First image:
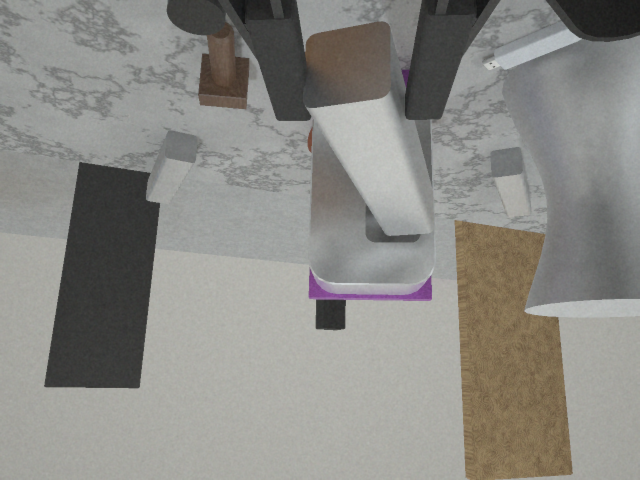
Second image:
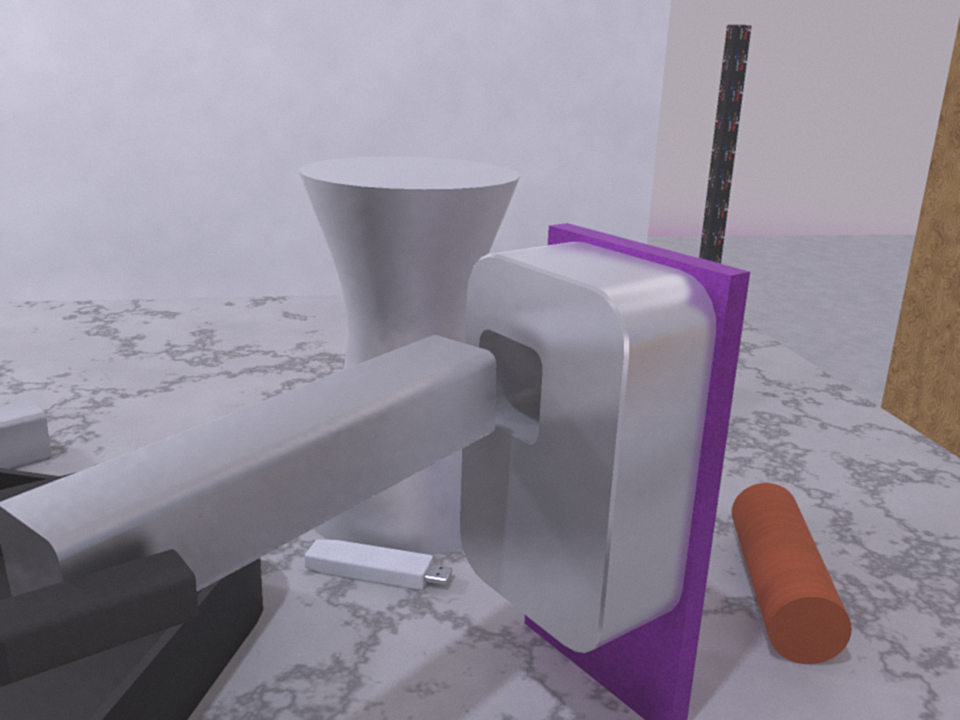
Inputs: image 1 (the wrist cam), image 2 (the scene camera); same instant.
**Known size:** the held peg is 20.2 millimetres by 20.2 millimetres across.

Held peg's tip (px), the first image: [408, 210]
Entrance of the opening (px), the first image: [392, 216]
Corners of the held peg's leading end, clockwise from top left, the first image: [383, 189], [432, 185], [434, 233], [383, 236]
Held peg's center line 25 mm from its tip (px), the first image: [398, 187]
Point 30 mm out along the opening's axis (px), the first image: [398, 191]
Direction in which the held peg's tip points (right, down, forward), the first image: [0.30, 0.28, 0.91]
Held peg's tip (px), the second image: [461, 383]
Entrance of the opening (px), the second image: [508, 386]
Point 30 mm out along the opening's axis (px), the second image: [397, 413]
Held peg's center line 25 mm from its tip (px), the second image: [383, 419]
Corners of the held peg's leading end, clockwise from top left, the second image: [428, 332], [496, 352], [495, 436], [429, 412]
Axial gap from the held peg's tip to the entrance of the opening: 9 mm
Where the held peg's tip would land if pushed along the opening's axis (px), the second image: [493, 376]
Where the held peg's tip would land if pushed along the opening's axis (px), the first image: [406, 217]
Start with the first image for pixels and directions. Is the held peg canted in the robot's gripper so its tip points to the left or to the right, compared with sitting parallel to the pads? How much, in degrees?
14° right
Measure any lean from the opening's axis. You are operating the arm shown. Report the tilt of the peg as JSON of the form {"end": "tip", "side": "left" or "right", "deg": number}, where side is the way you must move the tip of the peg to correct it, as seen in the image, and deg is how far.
{"end": "tip", "side": "left", "deg": 14}
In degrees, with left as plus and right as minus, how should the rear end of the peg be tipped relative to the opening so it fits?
-14°
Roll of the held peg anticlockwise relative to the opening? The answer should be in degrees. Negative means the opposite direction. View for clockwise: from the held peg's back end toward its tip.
0
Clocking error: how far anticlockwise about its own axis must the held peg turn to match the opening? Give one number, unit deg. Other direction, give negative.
0
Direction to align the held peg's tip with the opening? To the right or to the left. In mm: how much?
6 mm left
